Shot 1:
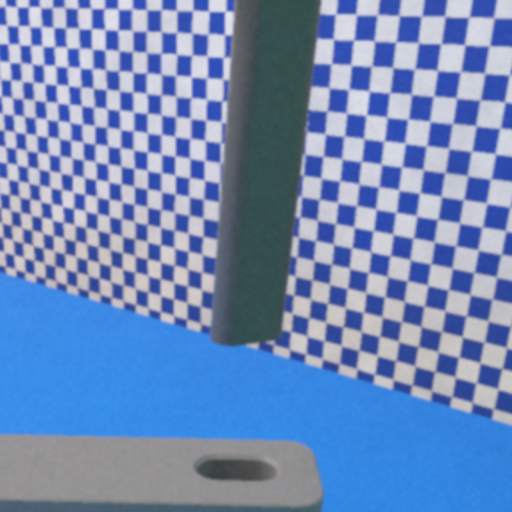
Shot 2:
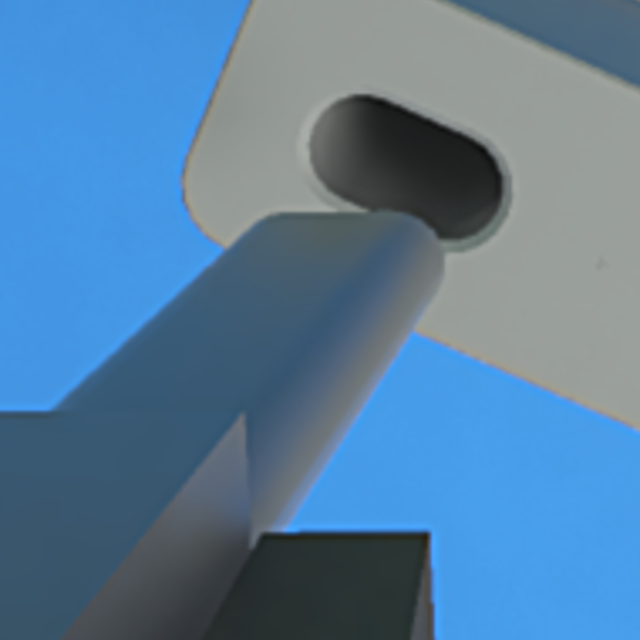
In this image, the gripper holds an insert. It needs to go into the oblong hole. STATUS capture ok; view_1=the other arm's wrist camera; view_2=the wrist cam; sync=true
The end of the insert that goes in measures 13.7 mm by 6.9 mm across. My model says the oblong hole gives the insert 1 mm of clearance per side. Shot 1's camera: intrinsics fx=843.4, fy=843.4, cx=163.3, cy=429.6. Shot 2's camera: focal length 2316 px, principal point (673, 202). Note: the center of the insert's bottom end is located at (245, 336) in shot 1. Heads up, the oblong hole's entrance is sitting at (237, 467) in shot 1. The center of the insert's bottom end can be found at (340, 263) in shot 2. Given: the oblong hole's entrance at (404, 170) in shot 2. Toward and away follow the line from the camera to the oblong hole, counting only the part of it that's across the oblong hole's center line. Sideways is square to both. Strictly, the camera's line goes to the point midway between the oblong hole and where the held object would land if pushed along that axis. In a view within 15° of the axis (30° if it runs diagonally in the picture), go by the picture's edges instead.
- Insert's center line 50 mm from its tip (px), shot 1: (275, 28)
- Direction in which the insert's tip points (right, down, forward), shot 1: [-0.04, 0.86, 0.50]
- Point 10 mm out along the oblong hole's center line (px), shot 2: (384, 204)
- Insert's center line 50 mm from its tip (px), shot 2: (121, 520)
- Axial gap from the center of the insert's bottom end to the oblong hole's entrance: 27.5 mm
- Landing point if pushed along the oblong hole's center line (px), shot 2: (403, 162)
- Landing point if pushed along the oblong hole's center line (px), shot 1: (238, 468)
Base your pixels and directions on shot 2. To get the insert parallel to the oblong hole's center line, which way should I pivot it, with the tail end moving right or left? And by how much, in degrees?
Right, 2°
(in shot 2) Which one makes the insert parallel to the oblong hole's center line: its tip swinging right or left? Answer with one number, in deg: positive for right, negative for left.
-2
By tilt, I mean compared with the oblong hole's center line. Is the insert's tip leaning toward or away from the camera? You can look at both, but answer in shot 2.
It's leaning away from the camera.
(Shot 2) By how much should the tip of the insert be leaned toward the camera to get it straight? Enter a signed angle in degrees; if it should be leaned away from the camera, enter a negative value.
2°
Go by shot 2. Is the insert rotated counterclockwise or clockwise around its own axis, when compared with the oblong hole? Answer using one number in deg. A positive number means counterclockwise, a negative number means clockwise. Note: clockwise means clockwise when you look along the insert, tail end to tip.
25
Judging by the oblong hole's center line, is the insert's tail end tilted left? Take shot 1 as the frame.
No
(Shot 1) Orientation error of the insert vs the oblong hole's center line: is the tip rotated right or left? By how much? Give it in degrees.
Left, 2°
